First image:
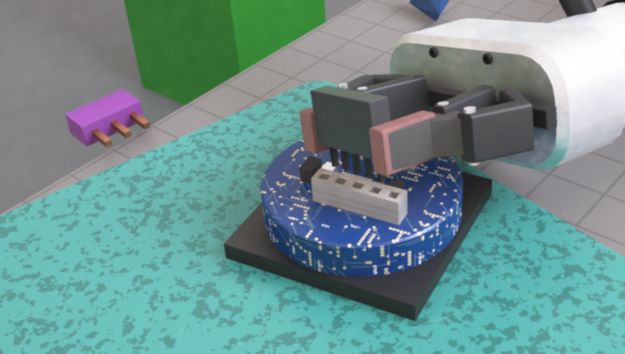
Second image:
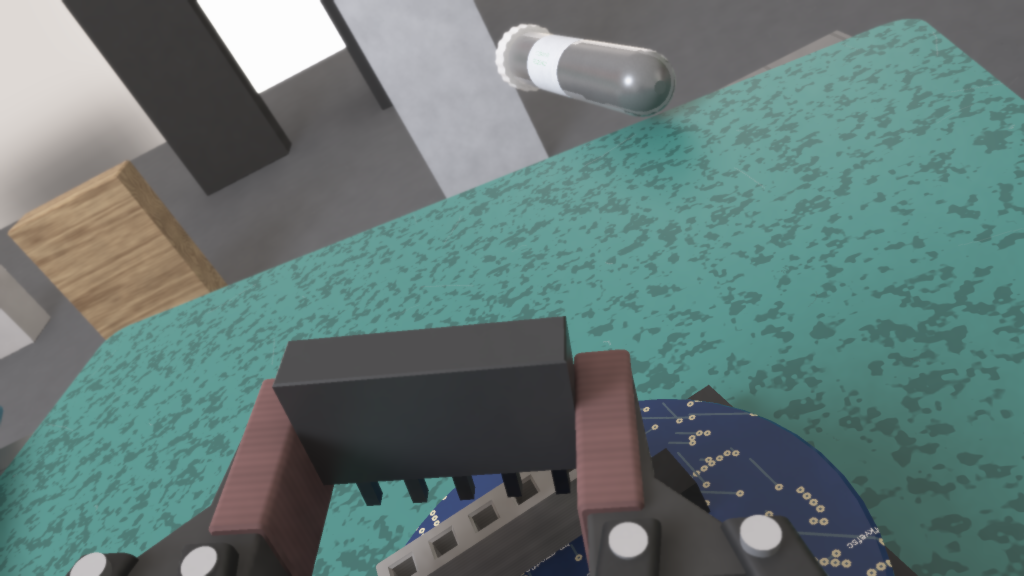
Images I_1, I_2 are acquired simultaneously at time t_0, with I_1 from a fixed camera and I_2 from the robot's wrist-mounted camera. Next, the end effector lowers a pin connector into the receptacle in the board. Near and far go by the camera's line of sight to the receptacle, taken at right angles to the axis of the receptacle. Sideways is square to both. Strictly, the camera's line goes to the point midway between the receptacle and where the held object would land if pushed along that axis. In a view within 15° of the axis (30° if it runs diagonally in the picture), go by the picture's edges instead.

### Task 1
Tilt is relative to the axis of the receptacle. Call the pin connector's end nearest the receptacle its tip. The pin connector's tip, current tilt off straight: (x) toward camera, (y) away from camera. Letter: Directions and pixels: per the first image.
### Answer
x
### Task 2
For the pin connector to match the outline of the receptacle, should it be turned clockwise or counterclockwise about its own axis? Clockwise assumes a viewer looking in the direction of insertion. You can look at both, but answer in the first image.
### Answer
counterclockwise
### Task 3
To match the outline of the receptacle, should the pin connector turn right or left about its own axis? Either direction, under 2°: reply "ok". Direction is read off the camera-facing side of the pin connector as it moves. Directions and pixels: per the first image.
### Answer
right
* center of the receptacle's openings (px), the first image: [358, 184]
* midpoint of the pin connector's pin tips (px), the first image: [357, 173]
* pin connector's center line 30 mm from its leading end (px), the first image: [348, 103]
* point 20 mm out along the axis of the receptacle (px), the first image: [356, 145]
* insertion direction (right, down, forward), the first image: [0.07, 0.81, 0.59]
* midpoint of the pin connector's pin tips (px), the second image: [467, 493]
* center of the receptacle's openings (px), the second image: [483, 516]
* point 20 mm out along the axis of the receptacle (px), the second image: [427, 437]
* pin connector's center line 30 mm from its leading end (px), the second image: [426, 370]
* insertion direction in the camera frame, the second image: [0.42, 0.76, 0.49]
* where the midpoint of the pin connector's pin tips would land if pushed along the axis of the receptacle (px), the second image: [483, 516]
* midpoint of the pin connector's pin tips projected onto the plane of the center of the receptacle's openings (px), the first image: [358, 184]
